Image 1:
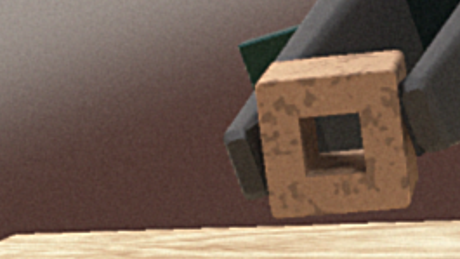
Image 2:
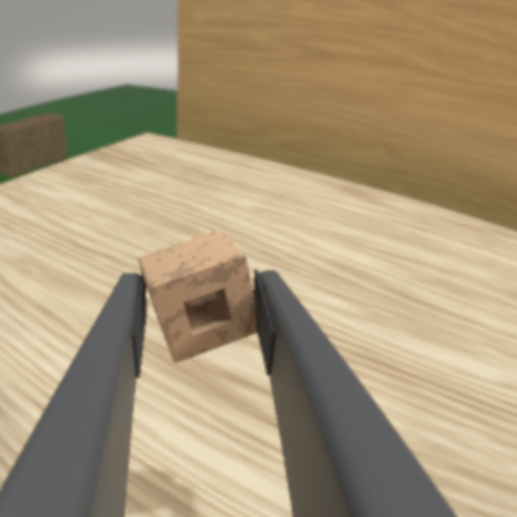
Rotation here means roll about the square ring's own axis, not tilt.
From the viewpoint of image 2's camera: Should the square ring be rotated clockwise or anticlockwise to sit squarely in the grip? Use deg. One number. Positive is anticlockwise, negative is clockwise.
-13
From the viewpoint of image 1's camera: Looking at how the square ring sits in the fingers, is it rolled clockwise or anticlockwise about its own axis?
Clockwise
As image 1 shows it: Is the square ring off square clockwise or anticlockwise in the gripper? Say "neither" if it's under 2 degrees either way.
Clockwise
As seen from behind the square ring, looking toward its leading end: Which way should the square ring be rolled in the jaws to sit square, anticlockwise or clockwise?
Clockwise
